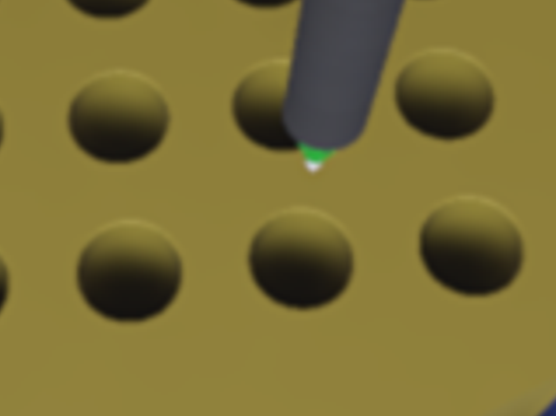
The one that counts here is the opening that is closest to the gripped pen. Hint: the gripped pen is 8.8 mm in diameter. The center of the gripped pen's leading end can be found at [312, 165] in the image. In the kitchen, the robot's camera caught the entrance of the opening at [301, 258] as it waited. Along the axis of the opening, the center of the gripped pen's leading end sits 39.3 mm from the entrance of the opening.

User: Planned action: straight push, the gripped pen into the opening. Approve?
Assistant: No. Shift the gripped pen 4.3 mm further from the camera. Then slide it straight in.
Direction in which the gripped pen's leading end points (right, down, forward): [-0.01, 0.39, 0.92]
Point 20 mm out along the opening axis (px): [315, 202]
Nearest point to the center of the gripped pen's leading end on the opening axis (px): [332, 134]
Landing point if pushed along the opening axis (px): [284, 284]
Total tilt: 0.2 degrees
